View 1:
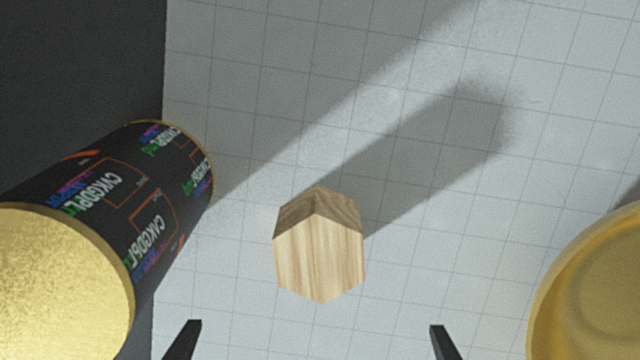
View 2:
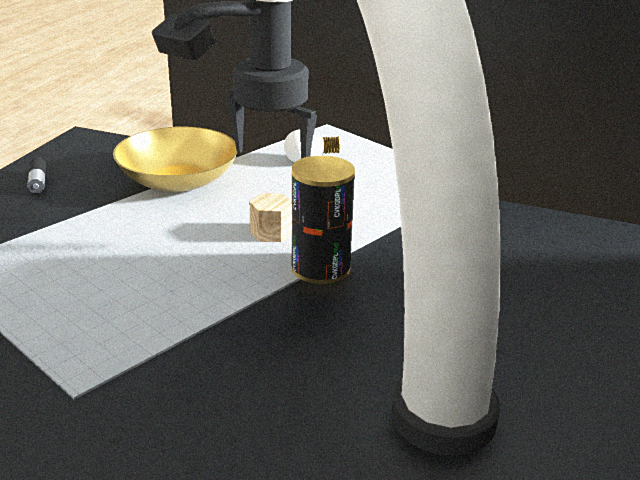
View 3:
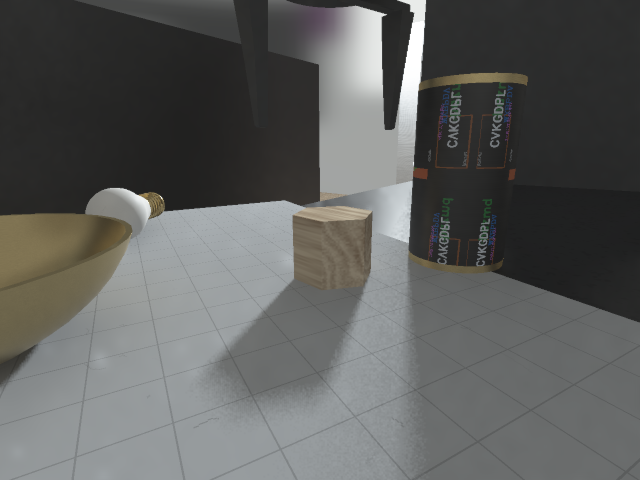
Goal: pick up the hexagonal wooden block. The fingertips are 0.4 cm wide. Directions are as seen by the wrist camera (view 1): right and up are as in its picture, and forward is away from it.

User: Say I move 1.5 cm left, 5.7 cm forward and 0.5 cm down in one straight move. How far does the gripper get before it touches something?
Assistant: All the way
